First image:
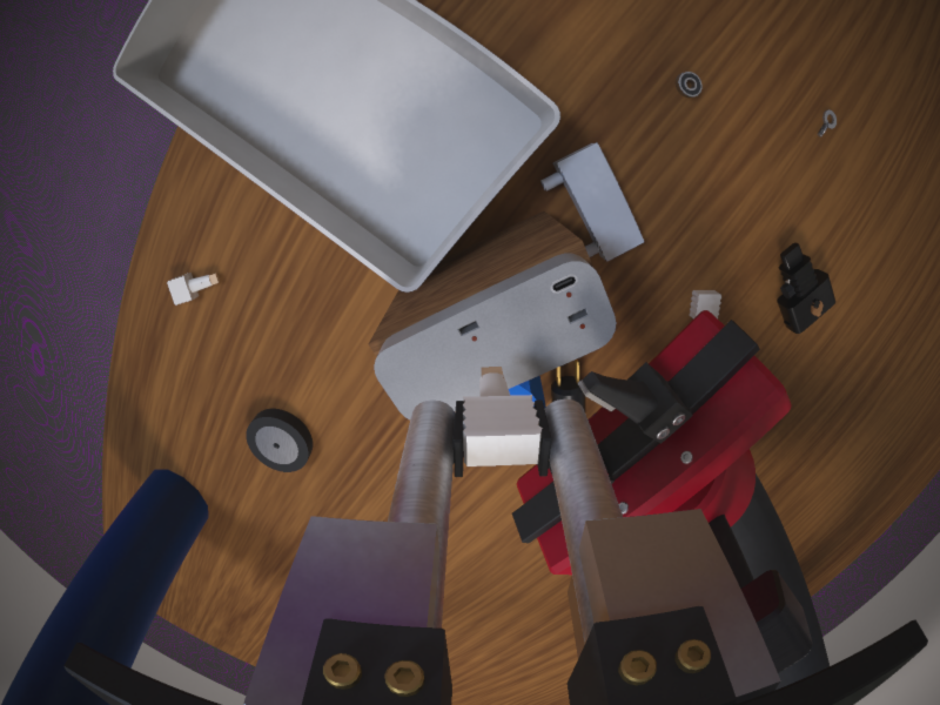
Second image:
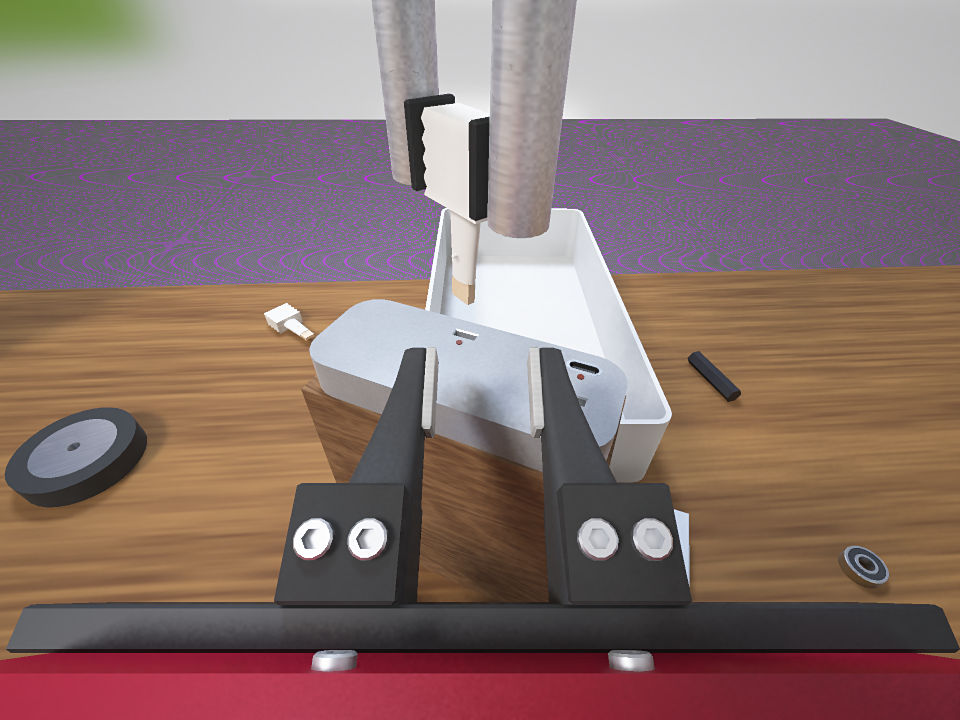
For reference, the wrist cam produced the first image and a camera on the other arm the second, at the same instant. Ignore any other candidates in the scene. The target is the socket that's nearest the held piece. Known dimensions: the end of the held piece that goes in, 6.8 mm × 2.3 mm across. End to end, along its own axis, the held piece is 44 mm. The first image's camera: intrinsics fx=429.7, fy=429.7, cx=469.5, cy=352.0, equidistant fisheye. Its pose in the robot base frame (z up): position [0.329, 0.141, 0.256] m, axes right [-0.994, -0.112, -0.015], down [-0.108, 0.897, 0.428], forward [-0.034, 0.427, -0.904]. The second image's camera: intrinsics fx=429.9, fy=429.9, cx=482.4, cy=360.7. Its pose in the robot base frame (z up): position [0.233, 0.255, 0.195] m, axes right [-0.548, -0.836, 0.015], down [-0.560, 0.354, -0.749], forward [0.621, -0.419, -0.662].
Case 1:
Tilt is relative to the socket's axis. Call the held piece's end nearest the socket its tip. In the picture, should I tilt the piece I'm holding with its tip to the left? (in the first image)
No

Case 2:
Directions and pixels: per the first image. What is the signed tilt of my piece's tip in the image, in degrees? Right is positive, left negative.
-2.2°

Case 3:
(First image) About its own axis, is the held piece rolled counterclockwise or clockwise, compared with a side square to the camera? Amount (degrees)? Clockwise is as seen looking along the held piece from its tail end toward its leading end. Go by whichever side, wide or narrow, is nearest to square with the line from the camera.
8.2 deg clockwise

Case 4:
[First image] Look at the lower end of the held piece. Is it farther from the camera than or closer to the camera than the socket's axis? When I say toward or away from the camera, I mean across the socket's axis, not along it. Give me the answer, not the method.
Farther

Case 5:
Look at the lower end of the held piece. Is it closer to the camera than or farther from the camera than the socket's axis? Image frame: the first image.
Farther

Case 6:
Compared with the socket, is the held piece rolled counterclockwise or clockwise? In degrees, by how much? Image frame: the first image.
26.6 deg clockwise
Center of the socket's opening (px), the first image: (468, 328)
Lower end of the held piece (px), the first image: (491, 369)
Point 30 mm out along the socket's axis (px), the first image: (466, 365)
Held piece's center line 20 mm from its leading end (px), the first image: (495, 400)
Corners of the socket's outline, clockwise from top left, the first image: (458, 329), (475, 321), (479, 327), (461, 335)
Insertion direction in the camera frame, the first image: [0.02, -0.43, 0.90]
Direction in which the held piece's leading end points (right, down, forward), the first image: [-0.02, -0.41, 0.91]
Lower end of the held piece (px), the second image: (463, 298)
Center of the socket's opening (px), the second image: (465, 334)
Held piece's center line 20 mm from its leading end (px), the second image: (465, 227)
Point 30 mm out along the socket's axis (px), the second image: (463, 246)
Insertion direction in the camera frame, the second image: [-0.01, 0.75, 0.66]
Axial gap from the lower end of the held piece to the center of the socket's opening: 20 mm
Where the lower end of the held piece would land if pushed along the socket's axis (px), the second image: (464, 355)
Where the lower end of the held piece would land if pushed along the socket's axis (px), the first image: (489, 344)
